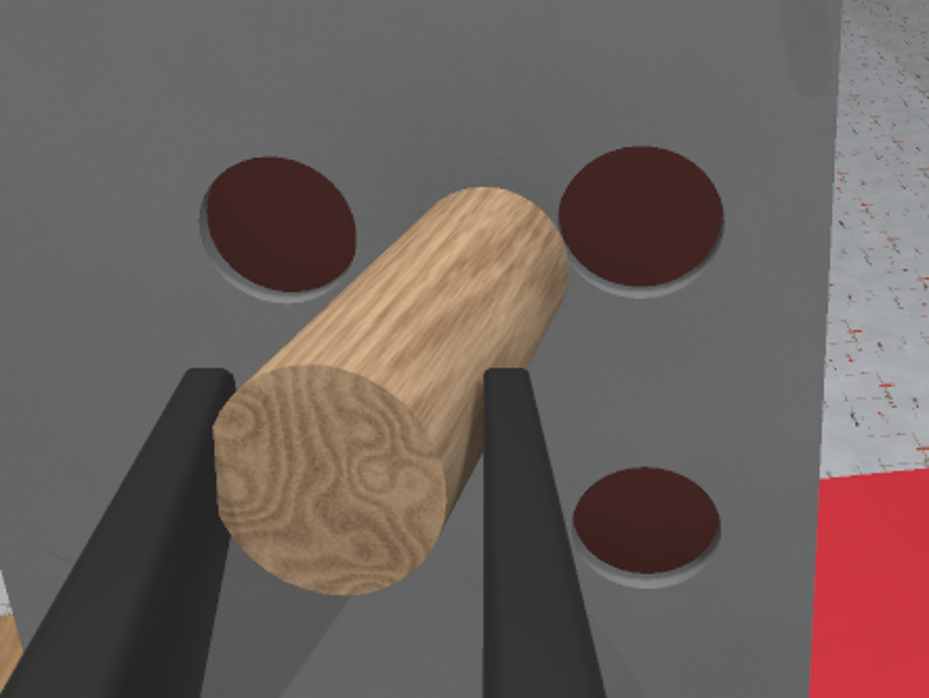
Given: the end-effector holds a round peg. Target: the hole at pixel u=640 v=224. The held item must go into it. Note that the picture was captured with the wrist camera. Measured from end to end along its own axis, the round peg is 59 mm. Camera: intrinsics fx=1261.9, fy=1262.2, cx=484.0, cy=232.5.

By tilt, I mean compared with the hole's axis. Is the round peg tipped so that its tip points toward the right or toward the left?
Its tip points toward the right.

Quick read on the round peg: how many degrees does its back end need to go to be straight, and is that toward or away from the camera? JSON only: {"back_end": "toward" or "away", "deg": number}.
{"back_end": "away", "deg": 8}

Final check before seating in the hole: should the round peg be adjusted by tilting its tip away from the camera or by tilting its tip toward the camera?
It should be adjusted by tilting its tip 8° toward the camera.

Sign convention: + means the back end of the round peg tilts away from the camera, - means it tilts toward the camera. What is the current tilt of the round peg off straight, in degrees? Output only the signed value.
-8

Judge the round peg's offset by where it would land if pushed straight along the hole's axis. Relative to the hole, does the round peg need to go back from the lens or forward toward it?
Forward toward the lens, 4 mm.

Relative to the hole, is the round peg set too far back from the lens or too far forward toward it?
Too far back from the lens, 4 mm.

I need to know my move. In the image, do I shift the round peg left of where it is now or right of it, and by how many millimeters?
Right of it, 18 mm

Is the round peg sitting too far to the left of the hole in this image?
Yes
